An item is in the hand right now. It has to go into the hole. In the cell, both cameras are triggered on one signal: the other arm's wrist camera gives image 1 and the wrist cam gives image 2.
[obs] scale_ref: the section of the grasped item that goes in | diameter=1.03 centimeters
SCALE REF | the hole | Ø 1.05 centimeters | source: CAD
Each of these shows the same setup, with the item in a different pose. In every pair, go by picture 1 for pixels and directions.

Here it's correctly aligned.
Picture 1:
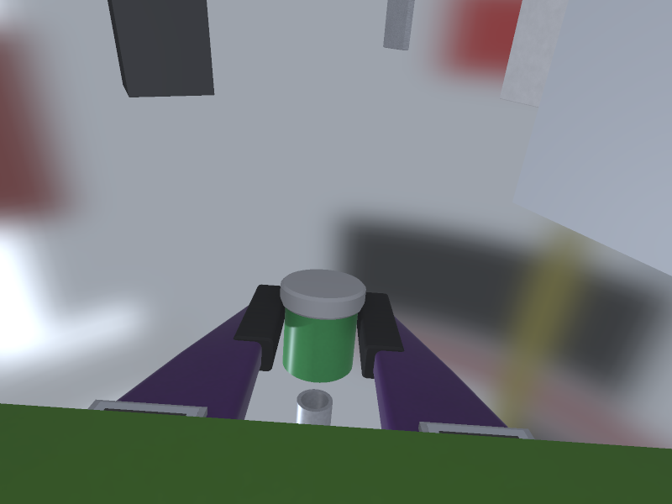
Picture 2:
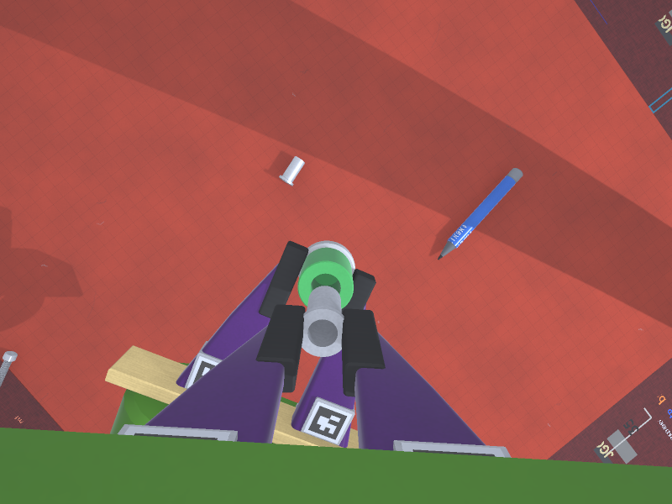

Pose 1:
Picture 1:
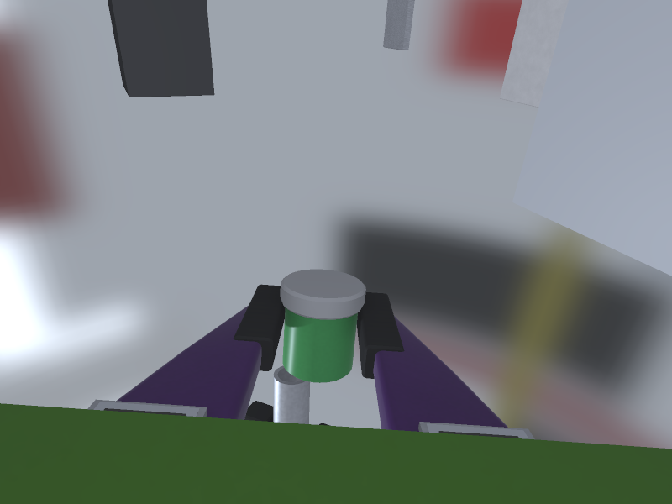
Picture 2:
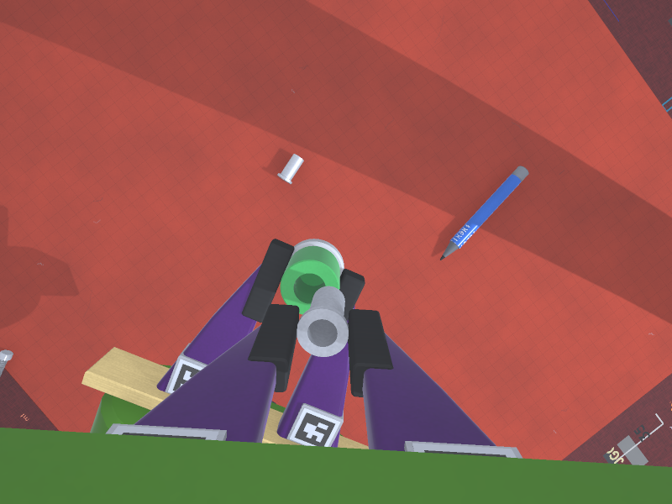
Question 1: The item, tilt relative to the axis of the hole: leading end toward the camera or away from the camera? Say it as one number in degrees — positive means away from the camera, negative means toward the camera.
1
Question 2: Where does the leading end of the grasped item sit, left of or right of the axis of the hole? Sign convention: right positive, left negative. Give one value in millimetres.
-6.9
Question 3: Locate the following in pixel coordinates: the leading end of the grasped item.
[292, 374]
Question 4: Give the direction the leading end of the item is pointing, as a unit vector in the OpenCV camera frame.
[0.04, -0.96, -0.27]

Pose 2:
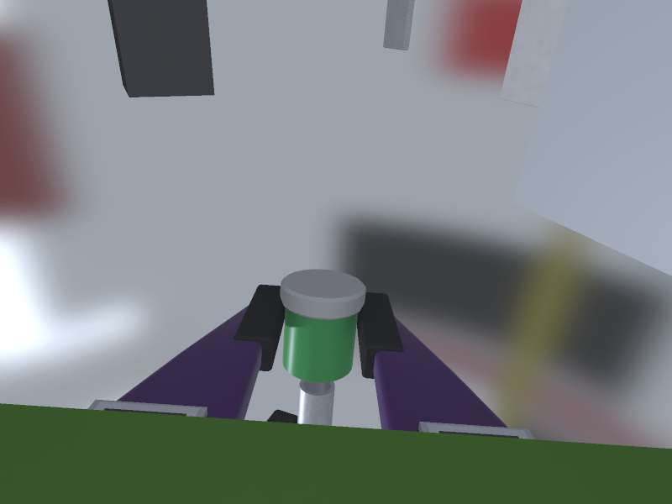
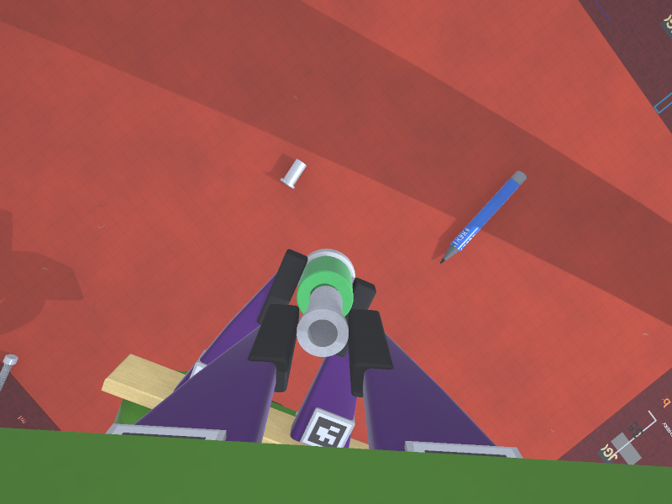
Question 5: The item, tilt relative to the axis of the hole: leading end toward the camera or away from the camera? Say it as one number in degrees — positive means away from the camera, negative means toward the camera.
0
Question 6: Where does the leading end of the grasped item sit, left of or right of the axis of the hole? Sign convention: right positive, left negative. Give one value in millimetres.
0.4
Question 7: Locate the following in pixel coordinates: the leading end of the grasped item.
[317, 384]
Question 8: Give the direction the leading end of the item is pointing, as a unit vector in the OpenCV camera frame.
[0.07, -0.96, -0.27]

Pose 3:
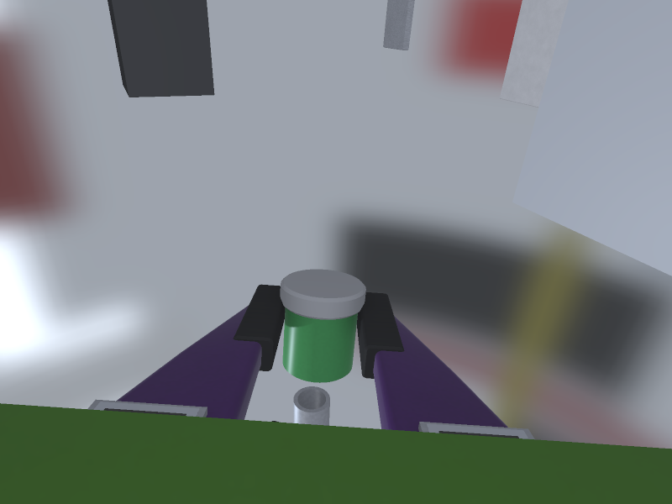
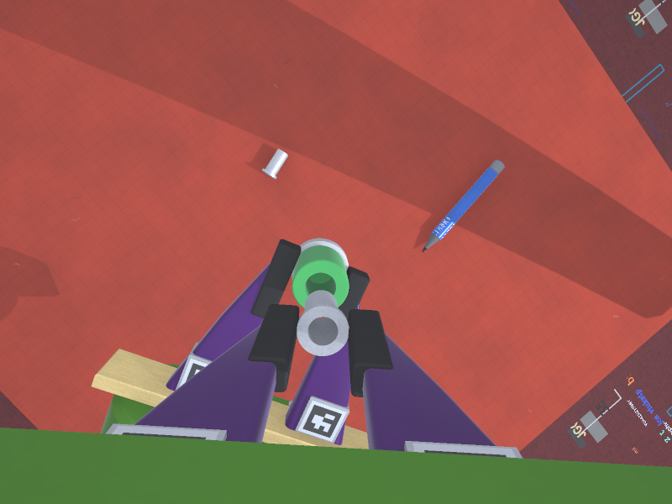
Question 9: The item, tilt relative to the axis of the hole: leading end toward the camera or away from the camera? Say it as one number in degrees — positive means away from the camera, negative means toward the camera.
-6
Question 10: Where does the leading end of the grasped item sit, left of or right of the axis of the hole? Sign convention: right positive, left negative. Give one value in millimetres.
-0.9
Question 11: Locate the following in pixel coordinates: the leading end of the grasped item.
[311, 398]
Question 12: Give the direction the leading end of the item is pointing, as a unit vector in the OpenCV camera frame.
[0.03, -0.92, -0.38]
